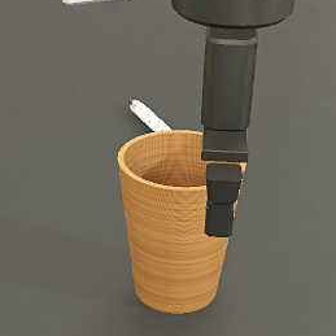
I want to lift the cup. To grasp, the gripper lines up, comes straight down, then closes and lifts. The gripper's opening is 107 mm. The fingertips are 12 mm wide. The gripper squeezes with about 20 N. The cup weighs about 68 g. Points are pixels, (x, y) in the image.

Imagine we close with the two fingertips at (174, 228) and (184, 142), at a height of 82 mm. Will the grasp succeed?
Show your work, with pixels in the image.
Way in: clear.
The fingers overlap it by 15 mm from their tips.
Width at the pads: 76 mm
Once gripped, the pads press on it head-on.
Weight: about 68 g
Center of mass: (178, 229), 5 mm horizontally from the middle of where it's gripped
The pads can hold that.
Answer: Yes.
